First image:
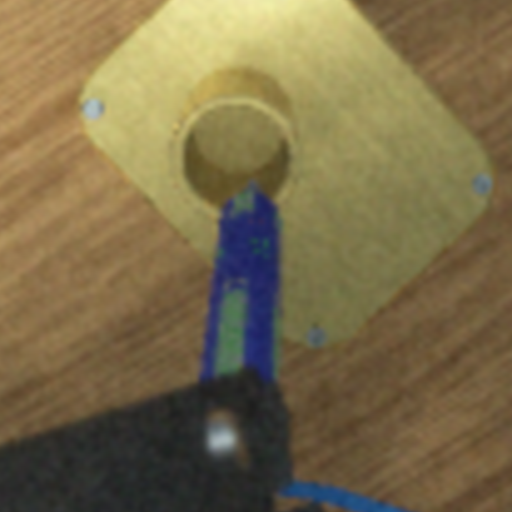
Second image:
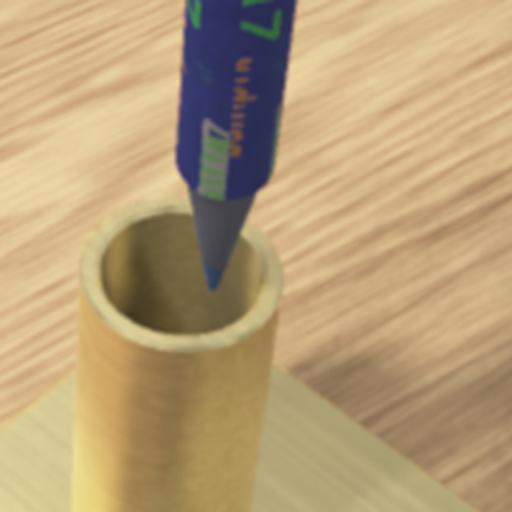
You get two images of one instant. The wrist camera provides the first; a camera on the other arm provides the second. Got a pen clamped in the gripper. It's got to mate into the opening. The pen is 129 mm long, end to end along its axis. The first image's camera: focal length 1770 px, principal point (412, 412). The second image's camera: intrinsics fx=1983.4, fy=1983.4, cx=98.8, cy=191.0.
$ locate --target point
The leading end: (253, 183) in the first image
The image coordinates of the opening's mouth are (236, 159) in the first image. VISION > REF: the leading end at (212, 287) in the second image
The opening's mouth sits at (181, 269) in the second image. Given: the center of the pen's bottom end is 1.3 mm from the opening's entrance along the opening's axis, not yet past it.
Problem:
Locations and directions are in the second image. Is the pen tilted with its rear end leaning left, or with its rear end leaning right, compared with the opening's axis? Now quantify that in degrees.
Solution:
0 deg

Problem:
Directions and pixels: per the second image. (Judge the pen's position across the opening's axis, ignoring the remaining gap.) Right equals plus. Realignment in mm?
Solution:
-3.4 mm

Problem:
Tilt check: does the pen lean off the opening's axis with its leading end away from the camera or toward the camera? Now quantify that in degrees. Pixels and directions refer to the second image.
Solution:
7 deg away

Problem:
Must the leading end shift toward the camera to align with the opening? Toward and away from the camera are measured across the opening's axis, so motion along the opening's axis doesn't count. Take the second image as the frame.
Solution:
no
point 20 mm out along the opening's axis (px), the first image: (235, 178)
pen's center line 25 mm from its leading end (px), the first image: (250, 228)
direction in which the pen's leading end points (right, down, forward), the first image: [-0.06, -0.39, 0.92]
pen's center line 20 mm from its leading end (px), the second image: (224, 169)
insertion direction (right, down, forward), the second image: [-0.03, 0.69, 0.72]
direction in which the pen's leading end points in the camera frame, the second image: [-0.01, 0.59, 0.80]
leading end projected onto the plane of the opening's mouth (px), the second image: (211, 295)
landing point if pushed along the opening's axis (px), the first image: (253, 182)
